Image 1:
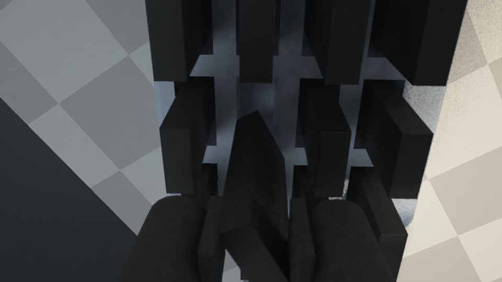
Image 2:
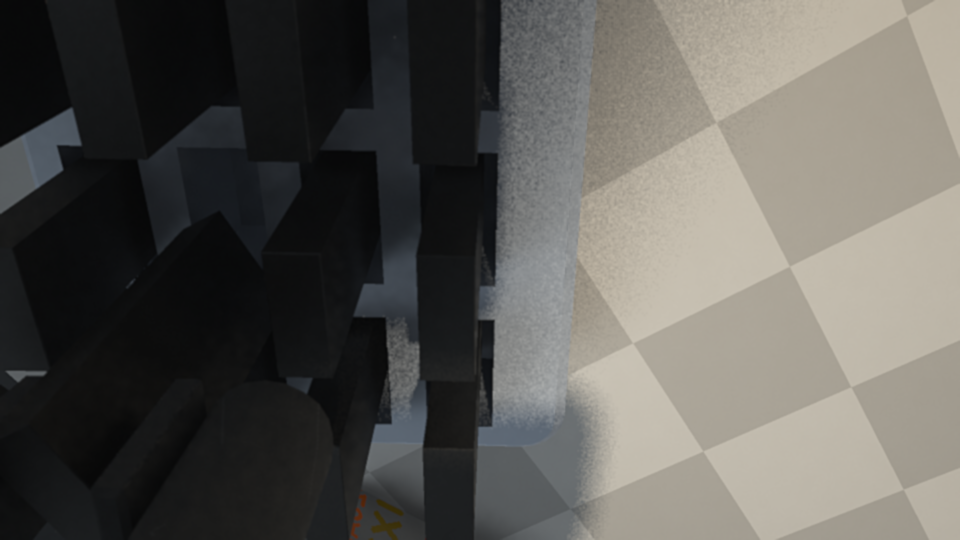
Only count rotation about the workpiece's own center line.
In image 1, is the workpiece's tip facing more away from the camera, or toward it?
away

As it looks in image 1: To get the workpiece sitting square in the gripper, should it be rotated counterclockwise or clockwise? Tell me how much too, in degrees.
clockwise, 28°
